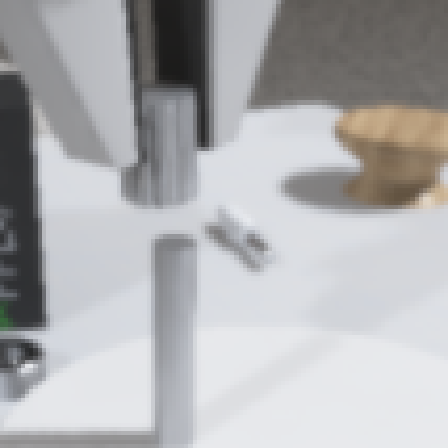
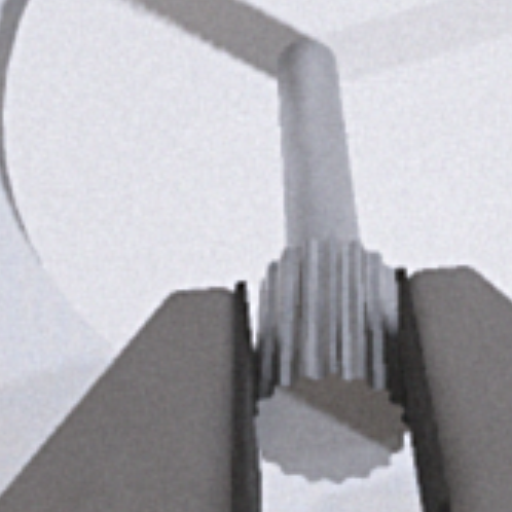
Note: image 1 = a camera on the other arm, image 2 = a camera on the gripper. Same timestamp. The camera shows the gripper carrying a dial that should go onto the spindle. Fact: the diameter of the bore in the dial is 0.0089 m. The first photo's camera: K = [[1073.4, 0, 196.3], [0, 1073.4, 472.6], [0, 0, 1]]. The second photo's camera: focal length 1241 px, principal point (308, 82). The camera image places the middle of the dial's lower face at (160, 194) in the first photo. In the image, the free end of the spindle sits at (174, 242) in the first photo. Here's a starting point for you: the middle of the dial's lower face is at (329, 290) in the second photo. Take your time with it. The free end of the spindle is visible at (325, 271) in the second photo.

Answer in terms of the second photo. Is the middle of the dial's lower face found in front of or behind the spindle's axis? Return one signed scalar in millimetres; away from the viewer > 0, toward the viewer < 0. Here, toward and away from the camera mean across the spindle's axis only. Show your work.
The second photo: leading end at (329, 290), spindle at (325, 271)
The first photo: leading end at (160, 194), spindle at (174, 242)
Let g be the gap along the axis, d the offset away from the second photo's camera, and s the offset to the right in the second photo
s ≈ 0.2 mm
In the second photo it looks 1.9 mm out along the axis: 0.65 g + 0.76 d = 1.9
In the first photo it looks 8.9 mm out along the axis: 0.94 g - 0.27 d + 0.22 s = 8.9
Solving: g = 8.1 mm, d = -4.5 mm
=> -4.5
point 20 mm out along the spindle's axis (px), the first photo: (174, 137)
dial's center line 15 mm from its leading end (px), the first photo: (156, 115)
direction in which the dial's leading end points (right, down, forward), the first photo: [0.03, 0.82, 0.58]
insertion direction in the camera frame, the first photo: [-0.02, 0.84, 0.54]
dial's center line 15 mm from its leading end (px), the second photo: (329, 397)
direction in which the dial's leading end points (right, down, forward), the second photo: [0.02, -0.54, 0.84]
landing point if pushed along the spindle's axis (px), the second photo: (324, 240)
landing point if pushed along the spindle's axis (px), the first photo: (160, 235)
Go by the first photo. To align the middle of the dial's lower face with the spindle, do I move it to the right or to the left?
right
